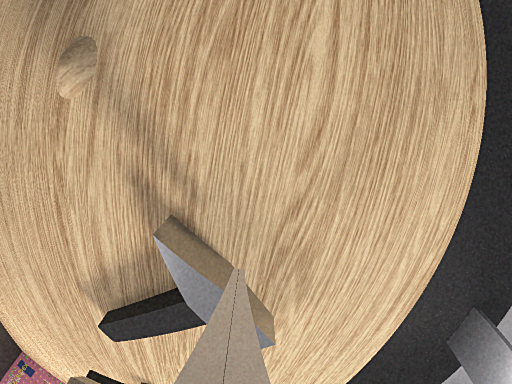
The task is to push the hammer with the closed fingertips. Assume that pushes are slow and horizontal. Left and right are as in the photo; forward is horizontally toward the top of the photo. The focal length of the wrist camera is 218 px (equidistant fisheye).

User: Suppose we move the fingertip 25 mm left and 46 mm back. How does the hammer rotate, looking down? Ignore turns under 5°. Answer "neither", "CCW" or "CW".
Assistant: CCW
